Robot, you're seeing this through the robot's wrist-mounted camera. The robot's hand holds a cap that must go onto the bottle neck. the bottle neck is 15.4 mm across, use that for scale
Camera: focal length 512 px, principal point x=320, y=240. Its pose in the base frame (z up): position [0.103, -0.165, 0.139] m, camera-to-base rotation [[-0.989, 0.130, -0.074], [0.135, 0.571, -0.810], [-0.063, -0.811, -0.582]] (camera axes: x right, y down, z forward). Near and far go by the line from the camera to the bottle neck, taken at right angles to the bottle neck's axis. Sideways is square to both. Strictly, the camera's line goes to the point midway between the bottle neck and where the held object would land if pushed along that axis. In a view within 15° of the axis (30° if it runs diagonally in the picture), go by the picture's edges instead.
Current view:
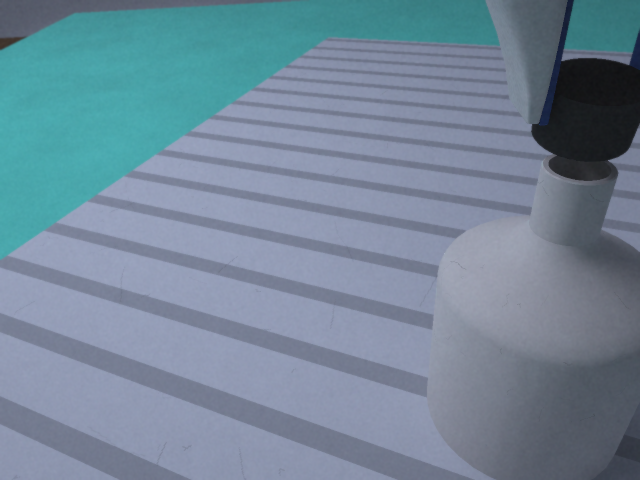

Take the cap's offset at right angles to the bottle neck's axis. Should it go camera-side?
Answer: Yes.
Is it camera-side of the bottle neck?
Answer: No.
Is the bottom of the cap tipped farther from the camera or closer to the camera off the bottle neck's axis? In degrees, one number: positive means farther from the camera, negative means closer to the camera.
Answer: 8
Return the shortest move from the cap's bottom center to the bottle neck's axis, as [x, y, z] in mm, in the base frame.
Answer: [0.6, 3.4, 0.0]
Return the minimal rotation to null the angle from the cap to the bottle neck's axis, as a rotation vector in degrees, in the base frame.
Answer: [9, -2, 0]
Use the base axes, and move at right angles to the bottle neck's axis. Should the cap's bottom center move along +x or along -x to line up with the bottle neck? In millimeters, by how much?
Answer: +x, 0.6 mm
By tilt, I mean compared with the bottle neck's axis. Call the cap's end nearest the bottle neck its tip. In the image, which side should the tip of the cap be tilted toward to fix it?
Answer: Right
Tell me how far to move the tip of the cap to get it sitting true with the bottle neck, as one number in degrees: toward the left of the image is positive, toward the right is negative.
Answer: -3°
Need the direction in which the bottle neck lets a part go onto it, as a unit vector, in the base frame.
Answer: [0.00, 0.00, -1.00]
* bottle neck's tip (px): x=579, y=166
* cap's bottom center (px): x=579, y=135
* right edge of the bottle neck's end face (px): x=618, y=172
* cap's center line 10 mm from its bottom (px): x=593, y=93
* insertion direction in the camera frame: [0.06, 0.81, 0.58]
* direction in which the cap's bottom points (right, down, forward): [0.07, 0.71, 0.70]
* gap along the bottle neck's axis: 5.8 mm
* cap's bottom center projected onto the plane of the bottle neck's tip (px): x=573, y=159
